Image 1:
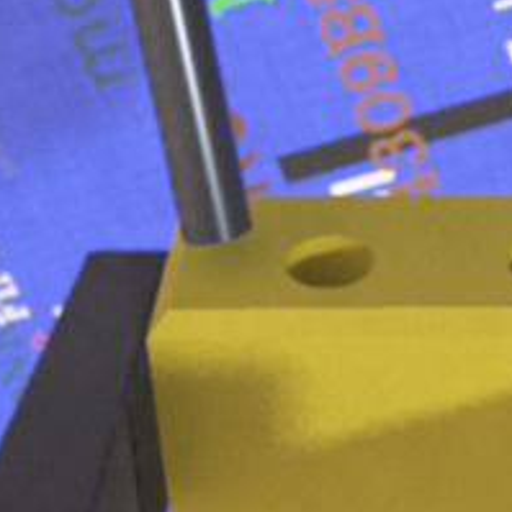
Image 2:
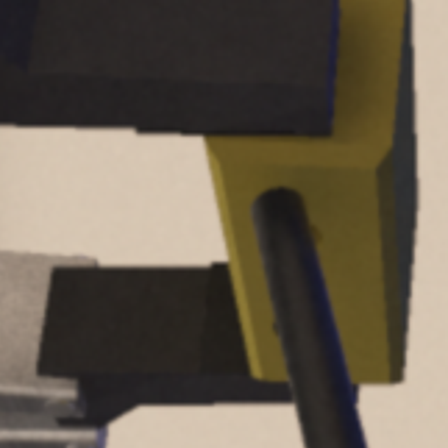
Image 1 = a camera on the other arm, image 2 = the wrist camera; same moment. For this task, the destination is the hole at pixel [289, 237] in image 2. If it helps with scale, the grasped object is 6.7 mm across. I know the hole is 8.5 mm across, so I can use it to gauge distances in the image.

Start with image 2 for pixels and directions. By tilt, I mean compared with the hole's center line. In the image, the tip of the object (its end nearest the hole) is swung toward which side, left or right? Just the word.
left
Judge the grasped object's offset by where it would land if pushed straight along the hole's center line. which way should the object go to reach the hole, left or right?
right
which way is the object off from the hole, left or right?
left
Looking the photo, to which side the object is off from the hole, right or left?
Left
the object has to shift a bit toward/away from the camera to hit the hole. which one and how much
away, 10.1 mm
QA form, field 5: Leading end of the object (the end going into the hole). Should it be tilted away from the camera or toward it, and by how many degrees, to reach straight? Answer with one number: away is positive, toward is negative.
-12°
